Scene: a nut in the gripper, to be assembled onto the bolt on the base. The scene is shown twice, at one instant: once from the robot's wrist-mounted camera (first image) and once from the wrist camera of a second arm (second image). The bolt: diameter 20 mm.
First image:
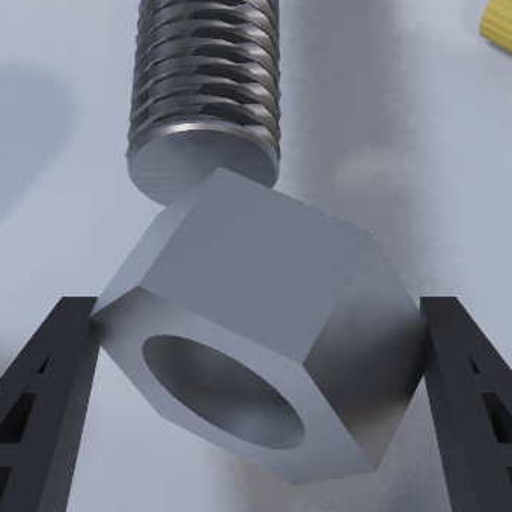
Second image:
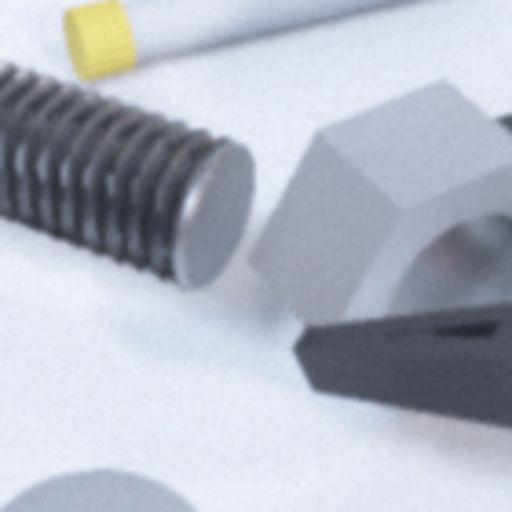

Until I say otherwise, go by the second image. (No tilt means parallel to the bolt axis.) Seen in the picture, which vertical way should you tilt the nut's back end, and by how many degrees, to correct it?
Up, 19°

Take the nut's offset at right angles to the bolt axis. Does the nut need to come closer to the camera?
Yes.

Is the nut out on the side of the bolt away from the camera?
Yes

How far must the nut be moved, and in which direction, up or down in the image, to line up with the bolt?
8 mm down

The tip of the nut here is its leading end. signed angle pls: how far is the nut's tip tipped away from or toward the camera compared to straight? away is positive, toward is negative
+21°

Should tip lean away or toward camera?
toward

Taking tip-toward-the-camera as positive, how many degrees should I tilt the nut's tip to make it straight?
21 degrees
